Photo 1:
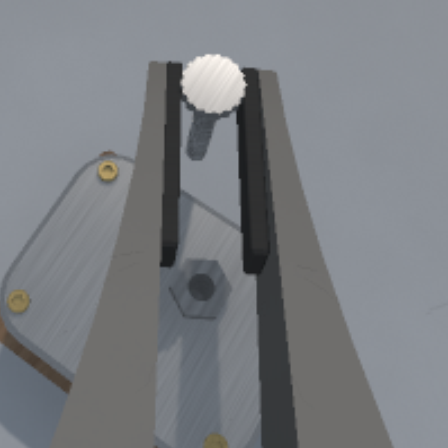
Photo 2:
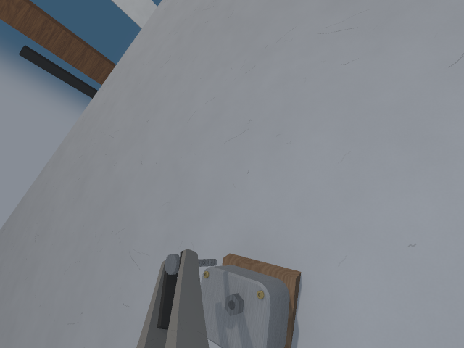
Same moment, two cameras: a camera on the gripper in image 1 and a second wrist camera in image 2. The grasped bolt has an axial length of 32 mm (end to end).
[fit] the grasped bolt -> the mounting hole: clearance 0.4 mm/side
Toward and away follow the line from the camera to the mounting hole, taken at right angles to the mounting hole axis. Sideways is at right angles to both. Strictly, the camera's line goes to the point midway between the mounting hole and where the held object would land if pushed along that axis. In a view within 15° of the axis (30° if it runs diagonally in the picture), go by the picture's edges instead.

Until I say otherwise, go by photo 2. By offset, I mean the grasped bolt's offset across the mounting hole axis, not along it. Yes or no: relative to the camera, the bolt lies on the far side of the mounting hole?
Yes
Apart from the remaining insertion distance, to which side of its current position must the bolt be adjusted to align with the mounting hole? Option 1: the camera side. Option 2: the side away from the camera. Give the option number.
1
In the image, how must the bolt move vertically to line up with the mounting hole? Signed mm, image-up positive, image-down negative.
-23 mm
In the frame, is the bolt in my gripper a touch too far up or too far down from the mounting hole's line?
up
